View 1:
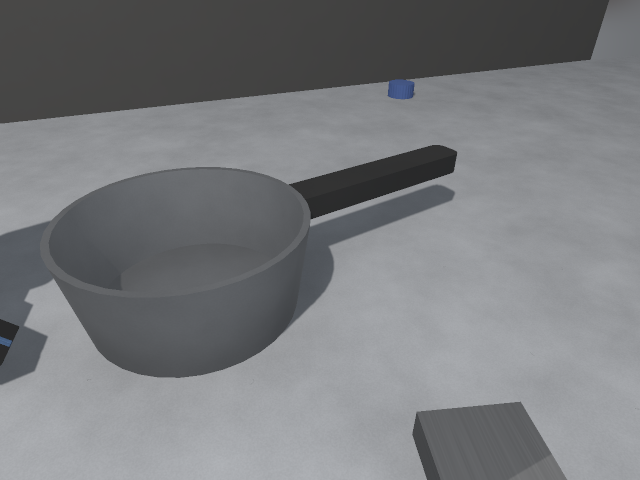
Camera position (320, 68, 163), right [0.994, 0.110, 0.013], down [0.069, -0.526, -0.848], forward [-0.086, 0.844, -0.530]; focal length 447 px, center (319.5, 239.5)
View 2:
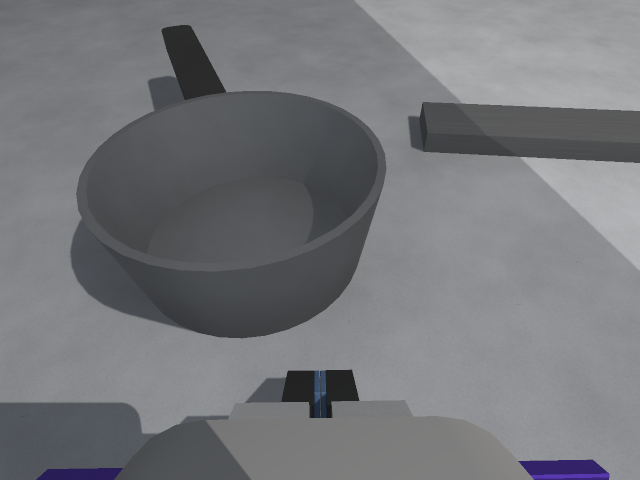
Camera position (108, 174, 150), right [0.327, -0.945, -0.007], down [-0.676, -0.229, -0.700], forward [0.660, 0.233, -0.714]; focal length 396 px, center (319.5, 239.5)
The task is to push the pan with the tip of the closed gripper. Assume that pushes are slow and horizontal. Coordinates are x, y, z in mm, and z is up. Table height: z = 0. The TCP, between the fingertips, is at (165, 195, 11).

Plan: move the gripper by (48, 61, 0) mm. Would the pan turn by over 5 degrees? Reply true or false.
true

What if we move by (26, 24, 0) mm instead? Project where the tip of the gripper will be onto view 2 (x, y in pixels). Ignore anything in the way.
(286, 312)

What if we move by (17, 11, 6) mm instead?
(306, 330)
